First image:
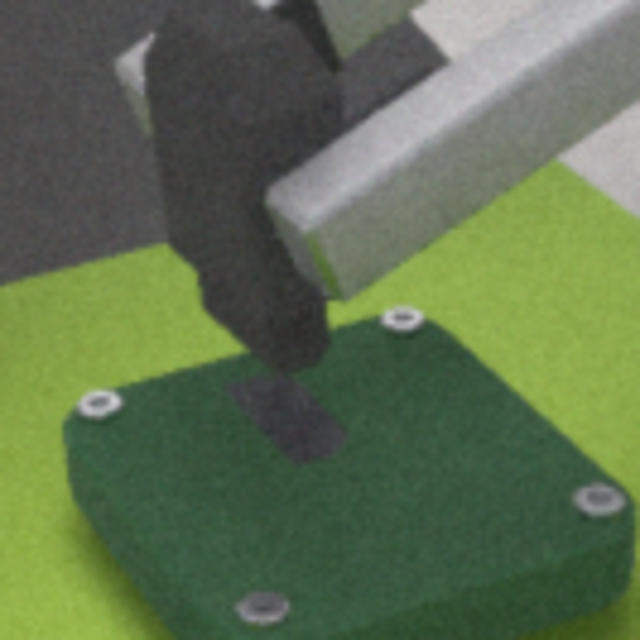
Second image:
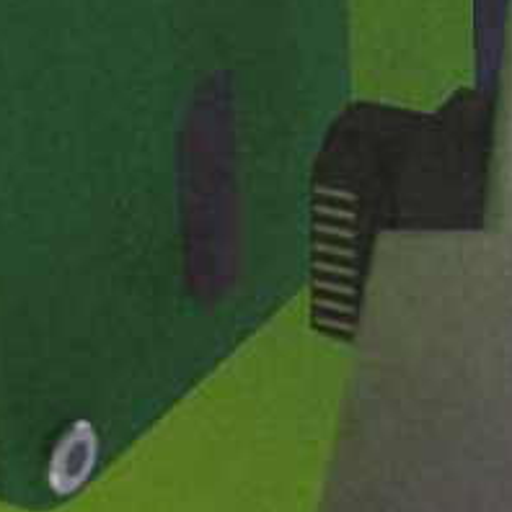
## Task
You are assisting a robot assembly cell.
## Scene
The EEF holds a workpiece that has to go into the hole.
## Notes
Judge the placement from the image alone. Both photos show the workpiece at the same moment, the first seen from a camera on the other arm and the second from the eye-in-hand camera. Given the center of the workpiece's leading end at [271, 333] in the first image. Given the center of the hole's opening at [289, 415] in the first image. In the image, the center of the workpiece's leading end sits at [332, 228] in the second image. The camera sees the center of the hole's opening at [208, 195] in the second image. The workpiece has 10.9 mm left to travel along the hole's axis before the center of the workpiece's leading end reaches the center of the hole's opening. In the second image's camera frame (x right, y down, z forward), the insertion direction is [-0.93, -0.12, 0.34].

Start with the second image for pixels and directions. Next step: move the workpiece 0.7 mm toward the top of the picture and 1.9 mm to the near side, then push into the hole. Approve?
No. Swing the workpiece's back end 4 degrees to the near side, pivoting on its tip. Then make that move, and push it straight in.
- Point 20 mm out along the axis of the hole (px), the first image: [284, 267]
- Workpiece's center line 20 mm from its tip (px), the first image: [251, 176]
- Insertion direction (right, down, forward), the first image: [0.04, 0.77, 0.64]
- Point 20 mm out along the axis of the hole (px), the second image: [424, 238]
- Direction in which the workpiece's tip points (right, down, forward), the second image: [-0.95, -0.16, 0.28]
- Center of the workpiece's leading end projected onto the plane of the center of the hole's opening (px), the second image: [218, 205]
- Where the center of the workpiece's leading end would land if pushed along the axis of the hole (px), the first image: [274, 412]
